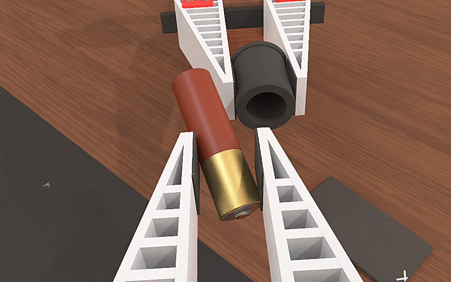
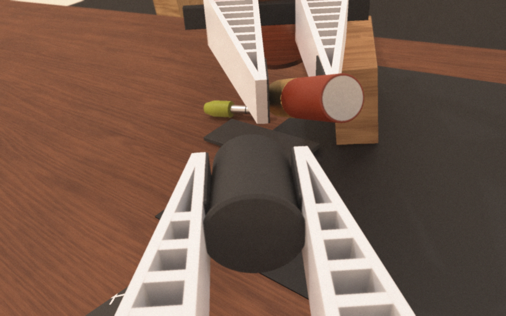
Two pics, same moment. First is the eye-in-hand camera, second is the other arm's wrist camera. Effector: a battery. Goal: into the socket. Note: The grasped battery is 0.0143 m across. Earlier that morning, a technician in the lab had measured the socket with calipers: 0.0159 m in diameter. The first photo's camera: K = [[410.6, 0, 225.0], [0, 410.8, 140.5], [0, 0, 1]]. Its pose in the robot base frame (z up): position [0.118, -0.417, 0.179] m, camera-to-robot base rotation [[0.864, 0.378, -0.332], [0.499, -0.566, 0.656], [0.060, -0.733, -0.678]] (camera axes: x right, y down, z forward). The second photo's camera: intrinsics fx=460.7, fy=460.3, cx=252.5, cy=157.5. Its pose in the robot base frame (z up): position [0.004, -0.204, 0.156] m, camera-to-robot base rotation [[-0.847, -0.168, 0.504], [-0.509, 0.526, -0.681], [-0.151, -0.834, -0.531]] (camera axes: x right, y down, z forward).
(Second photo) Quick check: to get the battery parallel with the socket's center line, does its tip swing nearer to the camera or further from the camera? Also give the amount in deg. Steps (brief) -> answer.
Tip at (343, 98)
50 mm back along its center line: (281, 98)
If it were straight, that would be at (318, 40)
The difference has a component of 41.9 px further from the camera
At about 2.42 px/mm, that's 41.9 / 2.42 = 17.3 mm
Its back end leans asin(17.3 / 50) = 20° that way, so its tip points nearer to the camera
=> 20° further
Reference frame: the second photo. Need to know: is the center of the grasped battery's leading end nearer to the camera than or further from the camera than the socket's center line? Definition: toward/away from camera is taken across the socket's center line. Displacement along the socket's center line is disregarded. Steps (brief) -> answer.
The second photo: tip at (343, 98), socket at (251, 166)
The first photo: tip at (190, 80), socket at (265, 108)
Let g be the gap along the axis, d the offset away from the second photo's camera, and s the offset to the right in the second photo
s ≈ 30.2 mm
In the second photo it looks 18.7 mm out along the axis: 0.57 g - 0.81 d + 0.16 s = 18.7
In the first photo it looks -14.8 mm out along the axis: 0.62 g + 0.74 d - 0.26 s = -14.8
Solving: g = 5.0 mm, d = -13.6 mm
=> nearer
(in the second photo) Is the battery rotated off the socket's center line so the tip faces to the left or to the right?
right
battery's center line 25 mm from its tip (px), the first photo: (214, 141)
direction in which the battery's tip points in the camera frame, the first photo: [-0.35, -0.86, 0.37]
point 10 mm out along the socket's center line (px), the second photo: (250, 149)
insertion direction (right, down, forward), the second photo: [0.02, 0.55, -0.84]
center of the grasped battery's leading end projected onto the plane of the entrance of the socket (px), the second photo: (346, 106)
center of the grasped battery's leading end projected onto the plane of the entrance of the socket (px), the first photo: (191, 72)
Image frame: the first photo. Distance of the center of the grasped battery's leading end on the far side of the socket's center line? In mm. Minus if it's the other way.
-19.5
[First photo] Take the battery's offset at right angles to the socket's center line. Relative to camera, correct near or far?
Far
